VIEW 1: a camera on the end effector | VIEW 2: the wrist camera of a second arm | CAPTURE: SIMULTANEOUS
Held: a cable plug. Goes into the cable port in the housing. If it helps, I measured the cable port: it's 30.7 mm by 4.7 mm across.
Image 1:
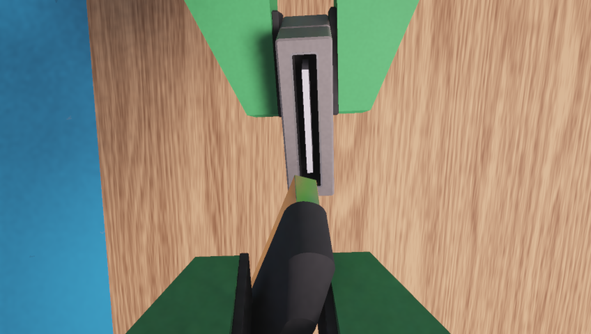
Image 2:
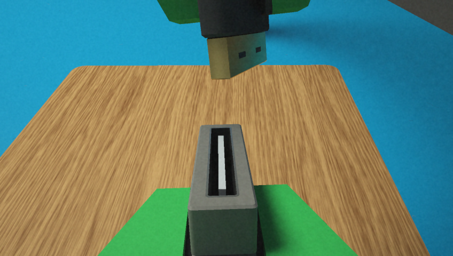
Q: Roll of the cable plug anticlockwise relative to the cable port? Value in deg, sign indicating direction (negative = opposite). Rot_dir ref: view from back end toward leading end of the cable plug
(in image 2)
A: -22
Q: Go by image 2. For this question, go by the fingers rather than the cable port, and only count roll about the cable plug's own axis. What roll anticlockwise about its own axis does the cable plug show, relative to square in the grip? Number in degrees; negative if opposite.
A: -19
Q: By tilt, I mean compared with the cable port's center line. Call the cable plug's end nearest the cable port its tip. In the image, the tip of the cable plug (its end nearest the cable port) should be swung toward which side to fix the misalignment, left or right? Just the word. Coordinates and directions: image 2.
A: left
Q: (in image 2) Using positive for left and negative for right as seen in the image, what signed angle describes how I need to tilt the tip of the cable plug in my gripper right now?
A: 5°
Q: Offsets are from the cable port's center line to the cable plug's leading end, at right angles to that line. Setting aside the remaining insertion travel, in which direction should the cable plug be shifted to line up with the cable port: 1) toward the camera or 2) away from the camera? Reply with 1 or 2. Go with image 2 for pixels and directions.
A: 1
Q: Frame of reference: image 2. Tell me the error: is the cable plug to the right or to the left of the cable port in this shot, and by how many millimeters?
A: To the right, 5 millimeters
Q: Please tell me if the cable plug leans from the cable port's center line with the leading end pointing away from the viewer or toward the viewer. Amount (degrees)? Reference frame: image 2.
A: 3° toward
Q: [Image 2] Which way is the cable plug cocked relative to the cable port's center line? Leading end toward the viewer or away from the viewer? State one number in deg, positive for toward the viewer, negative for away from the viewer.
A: 3
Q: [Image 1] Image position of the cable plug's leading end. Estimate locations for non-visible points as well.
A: x=280, y=234
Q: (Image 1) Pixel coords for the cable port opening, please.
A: x=307, y=126
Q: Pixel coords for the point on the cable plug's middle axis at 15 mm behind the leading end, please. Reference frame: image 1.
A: x=281, y=295
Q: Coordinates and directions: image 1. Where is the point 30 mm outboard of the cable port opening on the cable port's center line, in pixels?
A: x=305, y=214
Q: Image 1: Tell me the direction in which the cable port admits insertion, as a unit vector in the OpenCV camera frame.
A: [0.04, -0.52, 0.85]
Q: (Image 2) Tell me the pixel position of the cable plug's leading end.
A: x=243, y=69
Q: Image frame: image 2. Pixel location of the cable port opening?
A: x=221, y=154
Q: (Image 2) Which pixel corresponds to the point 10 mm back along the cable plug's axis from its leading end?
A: x=240, y=26
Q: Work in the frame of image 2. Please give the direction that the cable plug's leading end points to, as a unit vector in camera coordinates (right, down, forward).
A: [0.10, 0.95, 0.30]
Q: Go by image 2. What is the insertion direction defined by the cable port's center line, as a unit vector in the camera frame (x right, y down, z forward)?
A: [0.02, 0.93, 0.36]
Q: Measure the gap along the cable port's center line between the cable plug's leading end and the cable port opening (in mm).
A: 15
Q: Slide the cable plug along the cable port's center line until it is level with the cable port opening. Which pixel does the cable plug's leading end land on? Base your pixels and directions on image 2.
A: x=243, y=125
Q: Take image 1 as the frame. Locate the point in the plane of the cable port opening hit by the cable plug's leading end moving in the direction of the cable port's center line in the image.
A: x=285, y=192
